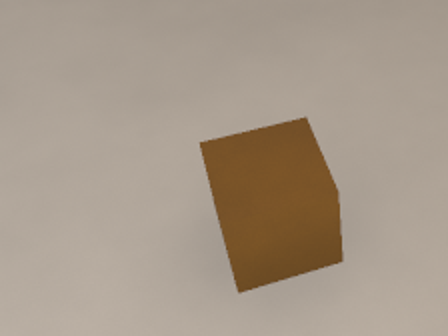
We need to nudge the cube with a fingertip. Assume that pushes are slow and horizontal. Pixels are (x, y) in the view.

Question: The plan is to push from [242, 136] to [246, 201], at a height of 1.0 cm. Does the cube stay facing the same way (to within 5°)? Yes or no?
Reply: No
